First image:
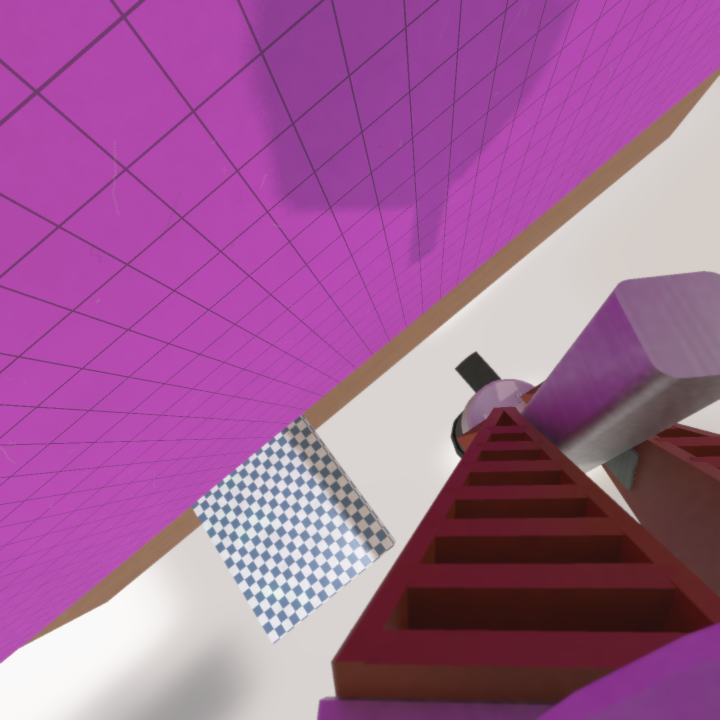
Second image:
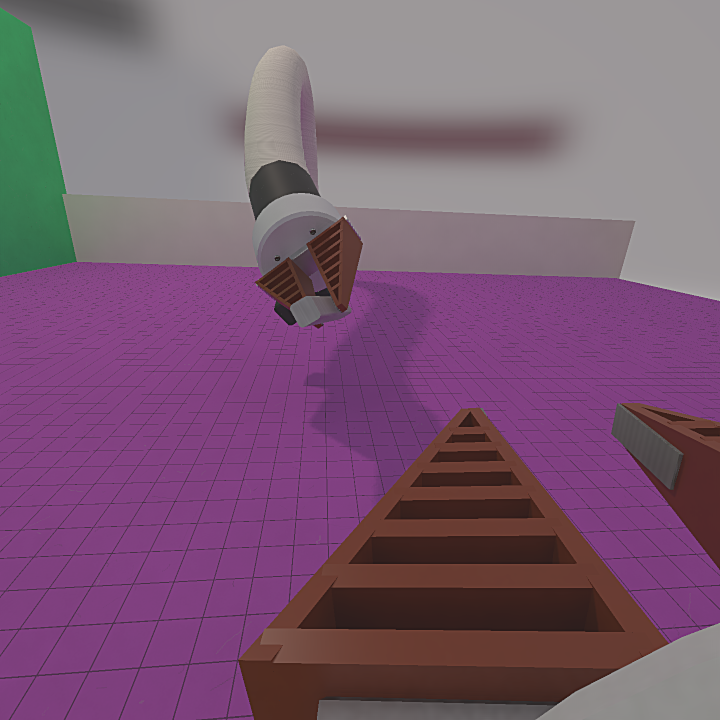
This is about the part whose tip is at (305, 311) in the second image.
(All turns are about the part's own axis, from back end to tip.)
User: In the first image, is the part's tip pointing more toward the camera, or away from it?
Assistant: away
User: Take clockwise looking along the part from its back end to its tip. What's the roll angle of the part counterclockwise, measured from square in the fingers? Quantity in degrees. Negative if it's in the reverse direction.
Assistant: 4
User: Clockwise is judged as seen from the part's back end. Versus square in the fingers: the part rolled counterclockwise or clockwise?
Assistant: counterclockwise
